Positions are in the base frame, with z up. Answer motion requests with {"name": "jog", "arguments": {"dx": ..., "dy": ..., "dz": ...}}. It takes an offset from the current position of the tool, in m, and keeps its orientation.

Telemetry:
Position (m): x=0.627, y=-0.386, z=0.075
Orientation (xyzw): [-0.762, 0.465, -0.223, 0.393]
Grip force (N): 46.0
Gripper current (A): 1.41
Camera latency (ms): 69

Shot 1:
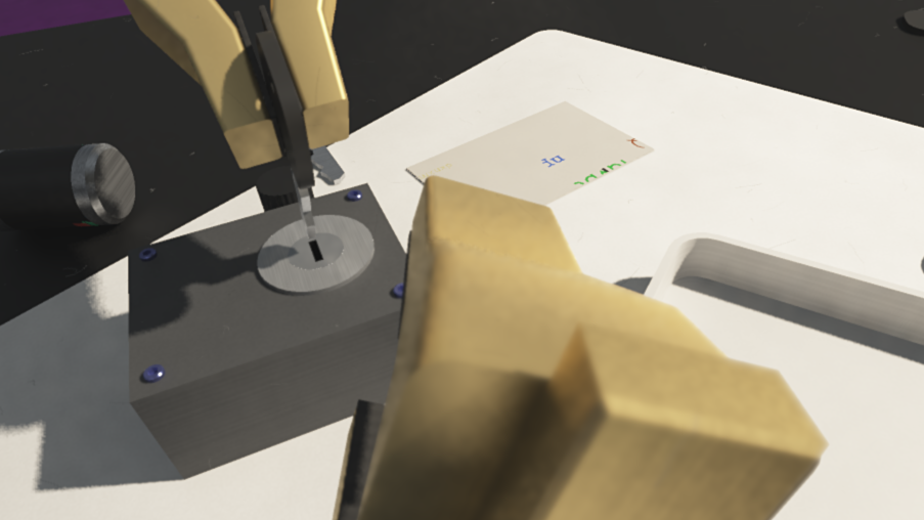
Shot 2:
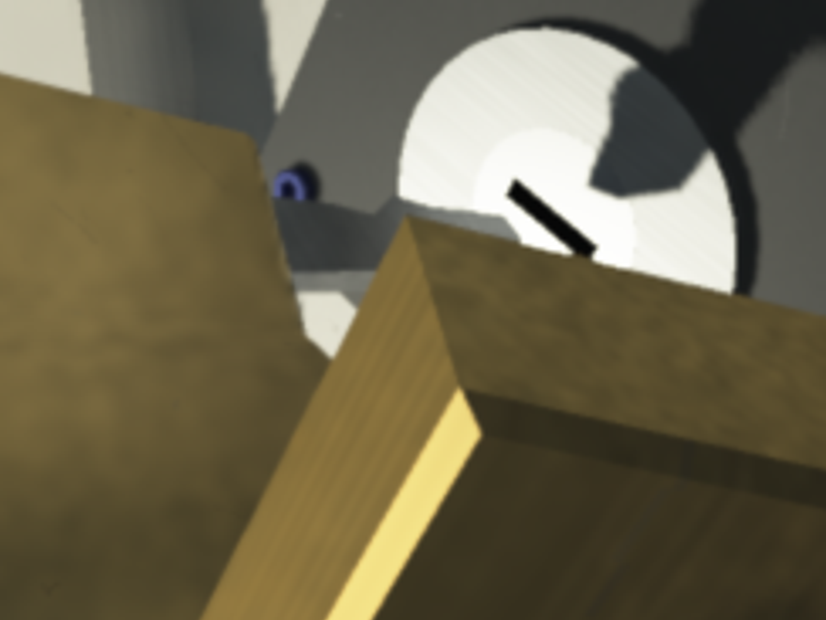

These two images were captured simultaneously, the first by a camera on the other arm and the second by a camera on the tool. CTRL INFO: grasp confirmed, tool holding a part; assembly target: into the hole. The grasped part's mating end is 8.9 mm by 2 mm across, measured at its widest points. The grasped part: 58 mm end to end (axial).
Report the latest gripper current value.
1.41 A
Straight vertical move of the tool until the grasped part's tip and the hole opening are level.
{"name": "jog", "arguments": {"dx": 0.000, "dy": 0.000, "dz": -0.006}}
